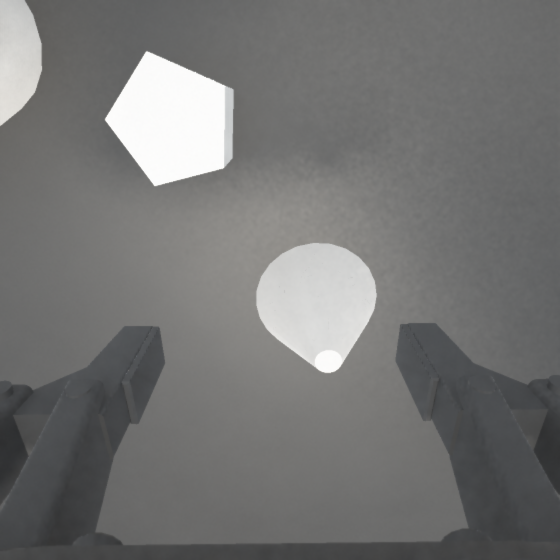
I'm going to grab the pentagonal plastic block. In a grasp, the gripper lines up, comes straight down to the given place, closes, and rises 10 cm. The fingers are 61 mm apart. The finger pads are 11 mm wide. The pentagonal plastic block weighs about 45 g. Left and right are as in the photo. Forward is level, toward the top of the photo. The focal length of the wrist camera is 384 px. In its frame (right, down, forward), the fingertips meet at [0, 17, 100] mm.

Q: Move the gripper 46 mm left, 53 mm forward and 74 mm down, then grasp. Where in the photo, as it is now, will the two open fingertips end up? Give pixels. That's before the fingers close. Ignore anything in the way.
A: [78, 117] and [238, 116]

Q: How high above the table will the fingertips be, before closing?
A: 36 mm

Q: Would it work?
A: No

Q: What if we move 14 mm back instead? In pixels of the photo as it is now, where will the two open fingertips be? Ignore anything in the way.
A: [169, 386] and [390, 384]

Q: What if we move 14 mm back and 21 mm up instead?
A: [145, 449] and [416, 446]
